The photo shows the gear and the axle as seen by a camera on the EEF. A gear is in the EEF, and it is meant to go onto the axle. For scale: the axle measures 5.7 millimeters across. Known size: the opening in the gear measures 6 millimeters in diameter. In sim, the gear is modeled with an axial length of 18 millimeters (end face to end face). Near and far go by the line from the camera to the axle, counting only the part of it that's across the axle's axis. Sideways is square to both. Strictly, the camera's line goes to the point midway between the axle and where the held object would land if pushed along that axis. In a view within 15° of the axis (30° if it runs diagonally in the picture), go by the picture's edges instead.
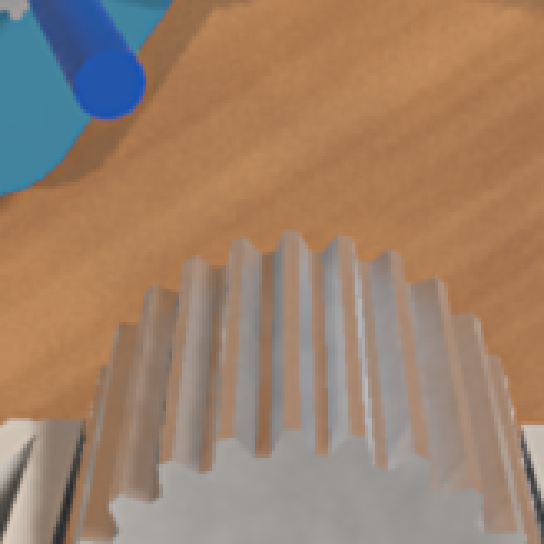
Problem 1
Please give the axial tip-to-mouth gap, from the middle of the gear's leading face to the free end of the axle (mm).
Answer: 49 mm
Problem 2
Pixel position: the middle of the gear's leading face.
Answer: (301, 426)
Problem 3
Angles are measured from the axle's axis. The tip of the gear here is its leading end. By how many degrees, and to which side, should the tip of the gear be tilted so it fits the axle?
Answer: 15° to the left
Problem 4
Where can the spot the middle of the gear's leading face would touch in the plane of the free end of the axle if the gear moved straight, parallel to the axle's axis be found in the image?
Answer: (109, 85)
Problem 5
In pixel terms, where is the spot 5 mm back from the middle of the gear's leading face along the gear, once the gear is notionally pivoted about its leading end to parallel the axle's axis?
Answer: (332, 482)
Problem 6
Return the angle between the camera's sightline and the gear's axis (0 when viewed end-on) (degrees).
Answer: 31°
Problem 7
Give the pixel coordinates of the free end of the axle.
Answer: (110, 85)
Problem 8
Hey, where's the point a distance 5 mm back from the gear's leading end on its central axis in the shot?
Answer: (302, 484)
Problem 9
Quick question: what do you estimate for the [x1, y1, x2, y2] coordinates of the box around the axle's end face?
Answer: [74, 50, 145, 119]
